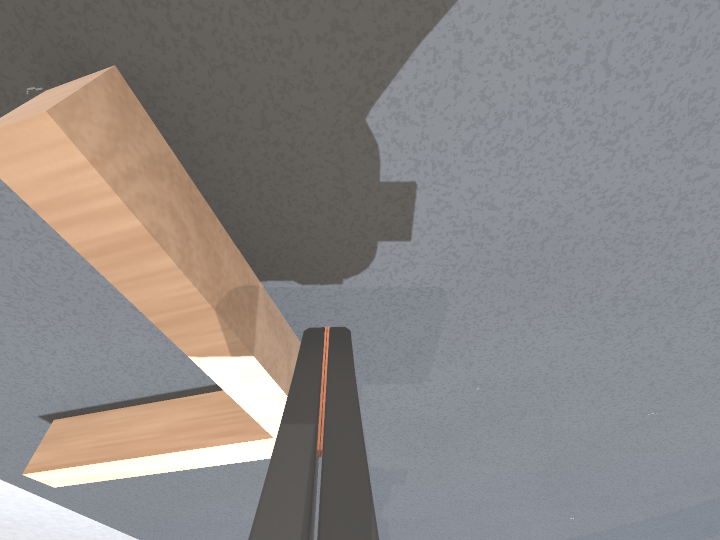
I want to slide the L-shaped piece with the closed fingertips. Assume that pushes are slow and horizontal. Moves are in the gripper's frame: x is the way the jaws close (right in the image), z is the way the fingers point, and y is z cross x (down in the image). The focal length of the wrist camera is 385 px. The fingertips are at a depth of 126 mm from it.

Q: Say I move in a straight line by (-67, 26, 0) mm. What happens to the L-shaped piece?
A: It slides, and turns counterclockwise by about 15° (seen from above).

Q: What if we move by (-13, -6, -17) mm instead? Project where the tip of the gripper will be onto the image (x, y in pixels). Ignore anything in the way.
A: (278, 366)
